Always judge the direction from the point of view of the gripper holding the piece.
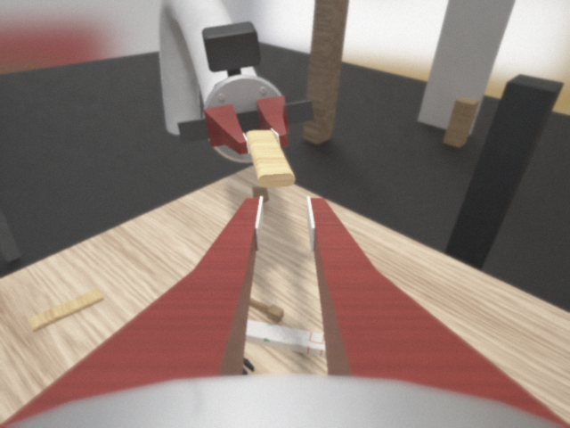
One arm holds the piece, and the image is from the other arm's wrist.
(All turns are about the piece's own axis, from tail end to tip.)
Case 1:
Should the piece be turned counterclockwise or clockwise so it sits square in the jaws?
Clockwise
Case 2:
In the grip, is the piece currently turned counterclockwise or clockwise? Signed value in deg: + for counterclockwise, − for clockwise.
8
